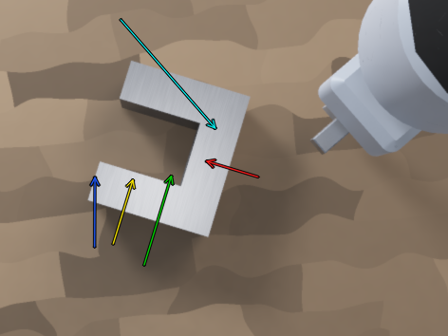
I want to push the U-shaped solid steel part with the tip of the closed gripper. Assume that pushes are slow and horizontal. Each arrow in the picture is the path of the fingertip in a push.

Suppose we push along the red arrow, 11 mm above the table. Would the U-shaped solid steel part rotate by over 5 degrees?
No
